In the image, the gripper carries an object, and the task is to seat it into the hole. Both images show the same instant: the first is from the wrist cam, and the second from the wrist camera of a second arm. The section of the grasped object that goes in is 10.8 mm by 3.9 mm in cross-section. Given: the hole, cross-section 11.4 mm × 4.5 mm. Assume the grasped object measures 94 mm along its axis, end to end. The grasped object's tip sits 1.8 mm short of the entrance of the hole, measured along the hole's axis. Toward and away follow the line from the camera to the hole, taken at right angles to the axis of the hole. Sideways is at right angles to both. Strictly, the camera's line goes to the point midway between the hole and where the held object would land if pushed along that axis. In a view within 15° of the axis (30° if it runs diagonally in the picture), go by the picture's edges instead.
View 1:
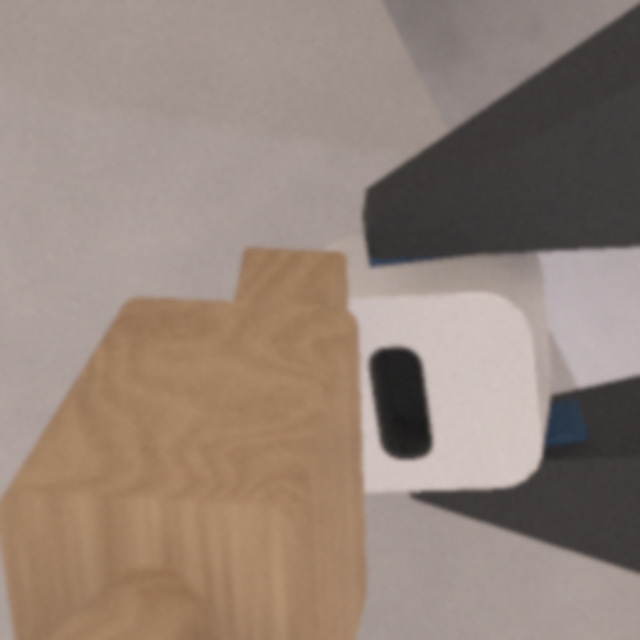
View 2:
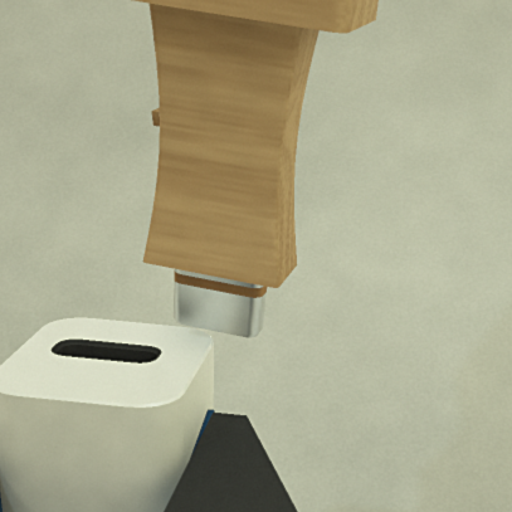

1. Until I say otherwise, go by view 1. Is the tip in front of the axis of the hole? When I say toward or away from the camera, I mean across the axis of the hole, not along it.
yes
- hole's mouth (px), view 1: x=401, y=404
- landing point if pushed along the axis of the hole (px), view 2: x=217, y=339
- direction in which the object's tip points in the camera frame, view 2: [-0.12, 0.86, 0.50]
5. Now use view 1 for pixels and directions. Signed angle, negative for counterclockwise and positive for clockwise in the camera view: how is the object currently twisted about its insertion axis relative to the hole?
6°
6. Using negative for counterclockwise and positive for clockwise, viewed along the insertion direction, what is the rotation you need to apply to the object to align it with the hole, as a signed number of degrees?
-6°
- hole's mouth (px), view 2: x=106, y=350
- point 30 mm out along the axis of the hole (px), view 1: x=355, y=560
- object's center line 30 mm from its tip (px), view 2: x=234, y=61
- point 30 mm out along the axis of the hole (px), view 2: x=92, y=73
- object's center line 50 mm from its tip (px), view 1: x=215, y=544
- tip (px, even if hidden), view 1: x=310, y=305
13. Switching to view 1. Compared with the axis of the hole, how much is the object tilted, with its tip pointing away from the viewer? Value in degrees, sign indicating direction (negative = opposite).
+4
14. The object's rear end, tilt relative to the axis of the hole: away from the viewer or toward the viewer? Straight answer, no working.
toward
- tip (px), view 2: x=217, y=325
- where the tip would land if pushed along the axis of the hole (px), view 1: x=313, y=297
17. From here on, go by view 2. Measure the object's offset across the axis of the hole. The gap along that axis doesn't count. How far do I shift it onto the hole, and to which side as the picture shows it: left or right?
13.0 mm to the left
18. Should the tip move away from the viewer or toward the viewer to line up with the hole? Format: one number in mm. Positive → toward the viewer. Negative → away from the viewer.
+3.8
